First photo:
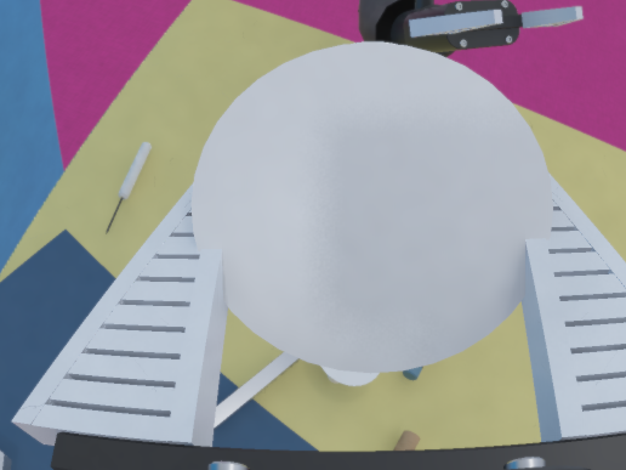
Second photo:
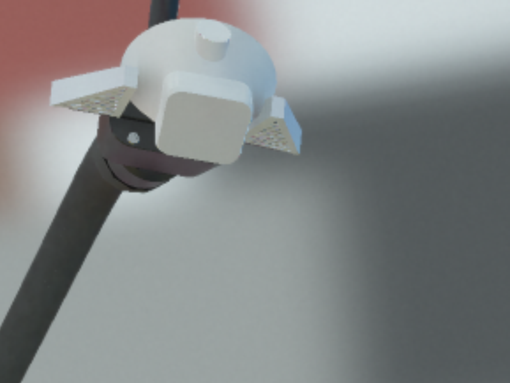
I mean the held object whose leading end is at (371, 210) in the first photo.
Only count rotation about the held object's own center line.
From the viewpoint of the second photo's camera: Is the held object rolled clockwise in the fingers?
no

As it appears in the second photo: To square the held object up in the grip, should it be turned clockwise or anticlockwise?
clockwise

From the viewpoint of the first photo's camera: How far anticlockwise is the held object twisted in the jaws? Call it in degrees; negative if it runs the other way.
-2

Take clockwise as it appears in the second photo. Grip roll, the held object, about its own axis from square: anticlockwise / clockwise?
anticlockwise
